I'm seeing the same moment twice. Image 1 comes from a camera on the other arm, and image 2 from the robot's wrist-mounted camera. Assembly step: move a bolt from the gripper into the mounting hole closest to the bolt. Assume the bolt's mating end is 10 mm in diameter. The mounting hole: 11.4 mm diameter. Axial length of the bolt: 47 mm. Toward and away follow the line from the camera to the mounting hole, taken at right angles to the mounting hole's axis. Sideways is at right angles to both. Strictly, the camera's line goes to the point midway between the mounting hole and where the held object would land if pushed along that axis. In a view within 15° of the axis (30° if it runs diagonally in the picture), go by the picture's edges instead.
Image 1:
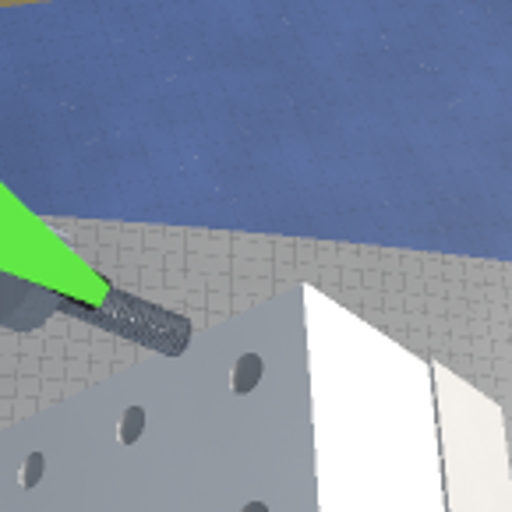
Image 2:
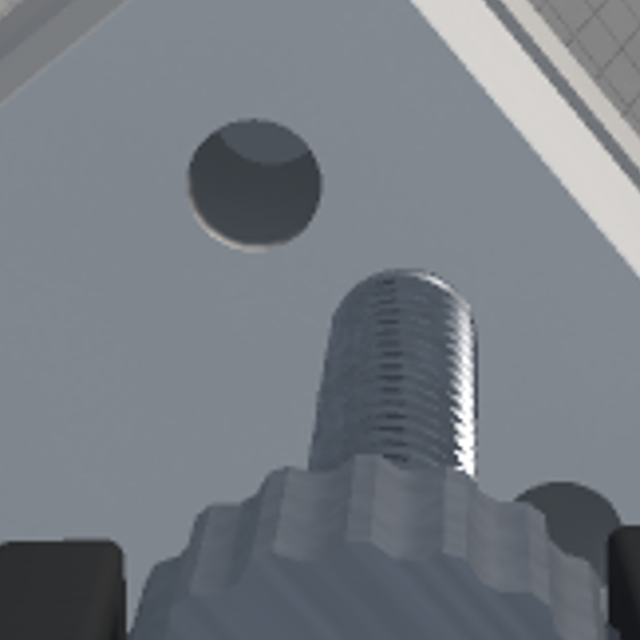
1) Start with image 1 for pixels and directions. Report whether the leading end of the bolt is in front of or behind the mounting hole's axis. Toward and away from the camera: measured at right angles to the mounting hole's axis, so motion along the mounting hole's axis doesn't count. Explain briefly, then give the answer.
Image 1: tip at (179, 337), mounting hole at (245, 373)
Image 2: tip at (404, 334), mounting hole at (254, 185)
Let g be the gap along the axis, d the offset away from image 1's camera, and s the offset downward in image 1
s ≈ 0.0 mm
In image 1 it looks 17.2 mm out along the axis: 0.74 g + 0.68 d = 17.2
In image 2 it looks 11.9 mm across the axis (right is positive): -0.99 d + 0.17 s = 11.9
Solving: g = 34.3 mm, d = -12.0 mm
Final answer: In front
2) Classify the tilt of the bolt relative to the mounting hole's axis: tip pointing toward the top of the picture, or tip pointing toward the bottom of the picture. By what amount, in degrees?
Up, 4°
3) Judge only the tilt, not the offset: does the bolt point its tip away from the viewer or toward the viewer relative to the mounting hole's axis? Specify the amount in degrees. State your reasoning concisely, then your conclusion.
If it were straight, the bolt would be seen about 51° from end-on
It's seen about 53° from end-on
Its tail end leans 53 - 51 = 2° away from the viewer, so its tip points toward the viewer
Final answer: Toward, 2°
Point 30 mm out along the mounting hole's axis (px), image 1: (164, 329)
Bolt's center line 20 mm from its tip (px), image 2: (392, 481)
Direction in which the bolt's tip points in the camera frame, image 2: [0.04, -0.24, 0.97]
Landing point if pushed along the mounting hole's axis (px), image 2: (398, 191)
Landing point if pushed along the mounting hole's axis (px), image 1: (274, 389)
